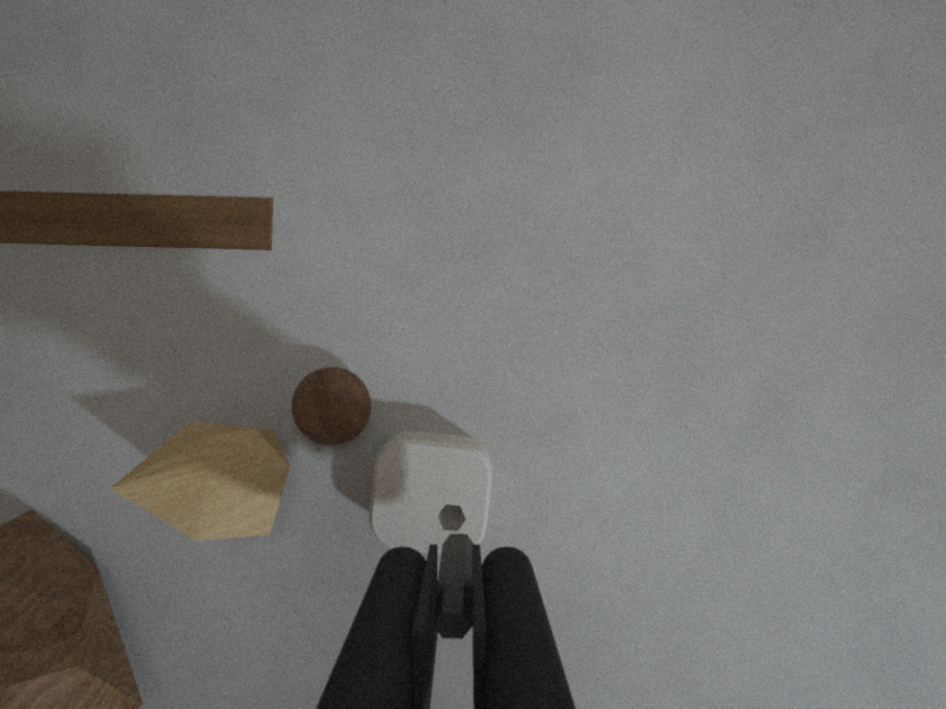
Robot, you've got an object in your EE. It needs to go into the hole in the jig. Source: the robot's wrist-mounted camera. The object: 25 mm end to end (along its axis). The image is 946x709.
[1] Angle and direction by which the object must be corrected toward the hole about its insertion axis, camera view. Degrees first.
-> 6° clockwise

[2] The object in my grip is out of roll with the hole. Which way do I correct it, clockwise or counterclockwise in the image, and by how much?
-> Clockwise, by 6°.

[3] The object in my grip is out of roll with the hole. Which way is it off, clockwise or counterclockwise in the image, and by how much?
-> Counterclockwise, by 6°.

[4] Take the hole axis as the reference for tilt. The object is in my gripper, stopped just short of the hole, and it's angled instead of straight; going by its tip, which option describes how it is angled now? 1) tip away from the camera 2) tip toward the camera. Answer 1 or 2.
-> 2

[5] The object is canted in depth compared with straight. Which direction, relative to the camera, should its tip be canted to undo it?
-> Away from the camera

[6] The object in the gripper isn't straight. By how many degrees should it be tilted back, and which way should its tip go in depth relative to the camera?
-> 21°, tip away from the camera

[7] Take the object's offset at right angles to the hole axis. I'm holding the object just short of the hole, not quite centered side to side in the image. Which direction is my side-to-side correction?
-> Leftward.

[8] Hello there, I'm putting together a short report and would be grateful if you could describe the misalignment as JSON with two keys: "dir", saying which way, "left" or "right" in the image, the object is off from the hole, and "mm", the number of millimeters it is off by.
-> {"dir": "right", "mm": 2.8}
